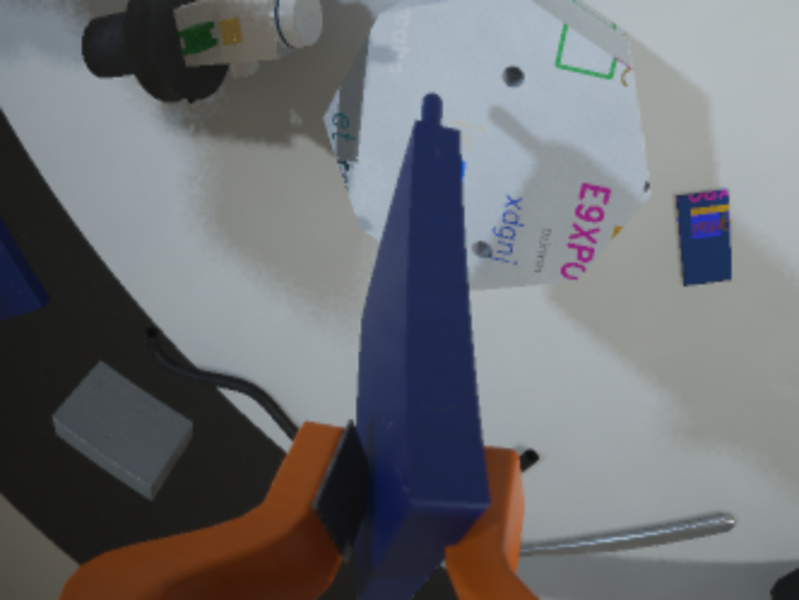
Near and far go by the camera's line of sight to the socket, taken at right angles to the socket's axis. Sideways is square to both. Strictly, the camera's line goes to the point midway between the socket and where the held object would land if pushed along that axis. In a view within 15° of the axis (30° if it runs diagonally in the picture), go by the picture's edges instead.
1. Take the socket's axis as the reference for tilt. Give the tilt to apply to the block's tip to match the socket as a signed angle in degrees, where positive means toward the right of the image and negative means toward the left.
+18°
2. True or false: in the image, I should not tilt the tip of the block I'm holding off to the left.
True
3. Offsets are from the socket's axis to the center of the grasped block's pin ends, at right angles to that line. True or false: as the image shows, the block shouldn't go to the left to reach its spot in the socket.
True
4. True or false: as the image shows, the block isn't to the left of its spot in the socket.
False
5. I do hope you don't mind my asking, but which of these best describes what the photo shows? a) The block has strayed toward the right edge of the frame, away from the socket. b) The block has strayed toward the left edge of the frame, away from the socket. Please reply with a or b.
b
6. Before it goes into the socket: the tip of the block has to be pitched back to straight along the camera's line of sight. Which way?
Away from the lens
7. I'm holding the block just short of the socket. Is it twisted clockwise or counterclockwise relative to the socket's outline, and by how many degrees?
Clockwise, 9 degrees.
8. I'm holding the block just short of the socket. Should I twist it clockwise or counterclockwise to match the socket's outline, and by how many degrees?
Counterclockwise, 9 degrees.
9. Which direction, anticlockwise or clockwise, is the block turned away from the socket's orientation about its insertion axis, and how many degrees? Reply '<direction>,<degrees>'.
clockwise,9
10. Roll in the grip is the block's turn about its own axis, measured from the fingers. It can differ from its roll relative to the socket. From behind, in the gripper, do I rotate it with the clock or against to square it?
against
